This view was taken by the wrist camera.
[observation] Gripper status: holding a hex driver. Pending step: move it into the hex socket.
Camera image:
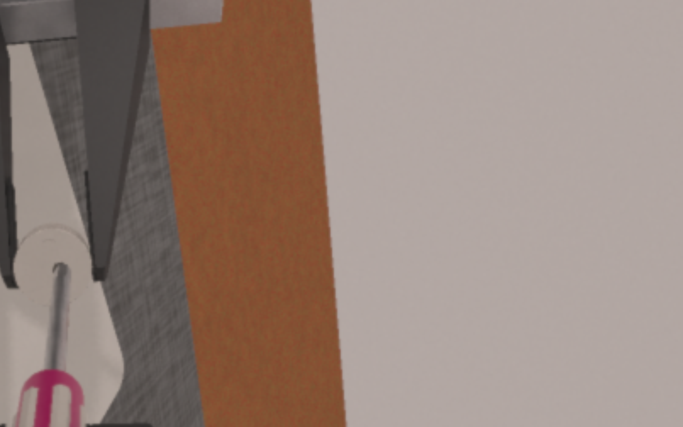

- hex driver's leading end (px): [62, 270]
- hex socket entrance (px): [60, 269]
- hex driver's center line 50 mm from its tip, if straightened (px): [61, 310]
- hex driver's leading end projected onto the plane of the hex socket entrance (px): [63, 258]
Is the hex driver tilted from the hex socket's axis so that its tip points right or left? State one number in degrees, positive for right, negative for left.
1.2
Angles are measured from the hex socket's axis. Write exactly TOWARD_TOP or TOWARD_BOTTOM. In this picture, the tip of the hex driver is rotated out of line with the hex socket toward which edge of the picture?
TOWARD_TOP
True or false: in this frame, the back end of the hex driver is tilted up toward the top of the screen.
False
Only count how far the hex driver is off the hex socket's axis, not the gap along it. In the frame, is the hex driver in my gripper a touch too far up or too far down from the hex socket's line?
up
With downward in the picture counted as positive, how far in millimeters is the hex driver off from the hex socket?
-3.1 mm
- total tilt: 8.1°
